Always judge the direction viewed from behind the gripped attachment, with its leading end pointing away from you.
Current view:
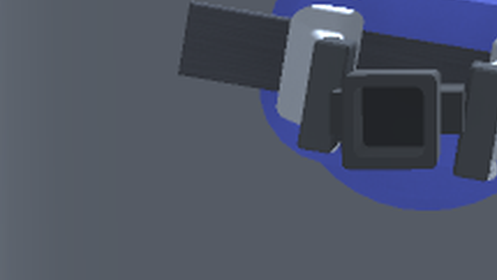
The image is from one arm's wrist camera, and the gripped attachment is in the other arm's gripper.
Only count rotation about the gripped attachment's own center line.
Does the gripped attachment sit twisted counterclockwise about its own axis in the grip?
No
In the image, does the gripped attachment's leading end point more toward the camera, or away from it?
Toward
